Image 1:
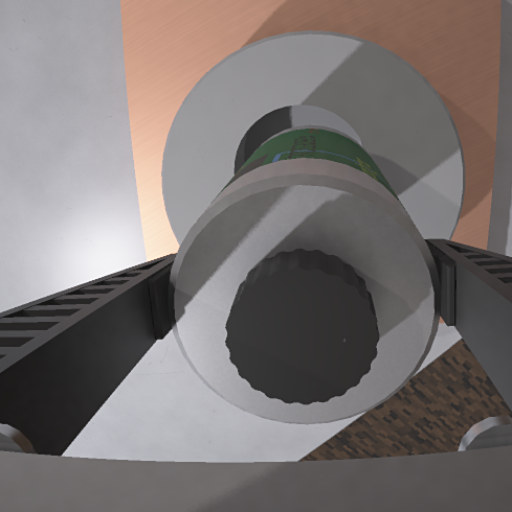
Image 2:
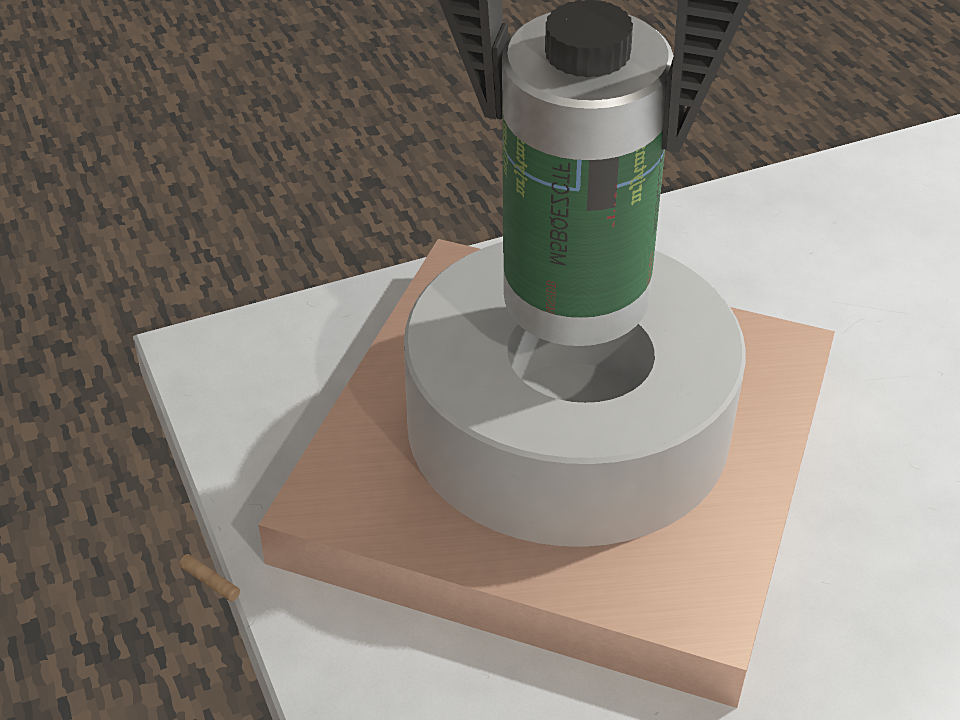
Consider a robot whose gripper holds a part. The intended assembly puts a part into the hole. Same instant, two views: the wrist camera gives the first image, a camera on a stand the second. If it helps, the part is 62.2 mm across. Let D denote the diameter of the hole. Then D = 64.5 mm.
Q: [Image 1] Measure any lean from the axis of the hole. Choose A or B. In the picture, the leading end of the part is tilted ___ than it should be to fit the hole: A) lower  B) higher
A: A
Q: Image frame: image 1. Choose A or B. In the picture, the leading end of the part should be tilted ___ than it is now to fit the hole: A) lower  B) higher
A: B
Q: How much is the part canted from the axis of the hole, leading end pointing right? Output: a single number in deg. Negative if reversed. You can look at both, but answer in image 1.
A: 0
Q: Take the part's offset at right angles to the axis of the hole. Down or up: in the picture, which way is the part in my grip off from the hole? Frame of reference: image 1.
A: down
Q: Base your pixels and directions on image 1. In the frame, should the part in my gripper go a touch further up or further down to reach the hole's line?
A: up
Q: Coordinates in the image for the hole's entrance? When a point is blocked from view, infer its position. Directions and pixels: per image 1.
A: (301, 171)
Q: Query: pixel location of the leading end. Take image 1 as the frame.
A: (311, 195)
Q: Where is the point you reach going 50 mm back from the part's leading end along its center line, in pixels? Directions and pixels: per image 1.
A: (309, 226)
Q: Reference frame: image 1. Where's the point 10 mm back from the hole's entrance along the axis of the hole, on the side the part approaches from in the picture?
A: (300, 176)
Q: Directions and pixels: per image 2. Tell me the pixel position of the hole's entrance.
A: (581, 350)
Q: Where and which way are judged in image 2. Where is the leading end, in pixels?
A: (576, 296)
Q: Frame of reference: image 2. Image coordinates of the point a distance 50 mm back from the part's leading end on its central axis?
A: (580, 207)
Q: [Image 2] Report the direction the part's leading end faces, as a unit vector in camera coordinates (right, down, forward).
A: [0.02, 0.69, 0.73]
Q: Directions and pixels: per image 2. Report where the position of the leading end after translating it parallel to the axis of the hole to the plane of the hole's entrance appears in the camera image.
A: (573, 341)
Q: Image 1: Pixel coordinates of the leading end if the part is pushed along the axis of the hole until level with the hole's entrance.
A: (311, 180)
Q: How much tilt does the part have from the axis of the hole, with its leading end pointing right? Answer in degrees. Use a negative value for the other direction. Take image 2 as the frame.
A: 1
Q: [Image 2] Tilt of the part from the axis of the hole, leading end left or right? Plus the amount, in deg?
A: right, 1°
